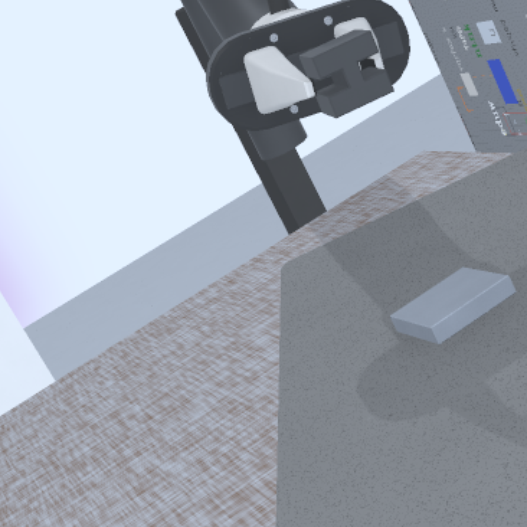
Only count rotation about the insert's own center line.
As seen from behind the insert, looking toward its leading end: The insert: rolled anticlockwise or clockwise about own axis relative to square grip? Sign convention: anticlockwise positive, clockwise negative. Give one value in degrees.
-7
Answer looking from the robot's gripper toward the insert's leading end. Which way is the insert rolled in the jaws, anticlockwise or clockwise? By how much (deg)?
Clockwise, 7 degrees
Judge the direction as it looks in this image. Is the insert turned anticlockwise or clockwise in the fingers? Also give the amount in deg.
Anticlockwise, 7 degrees
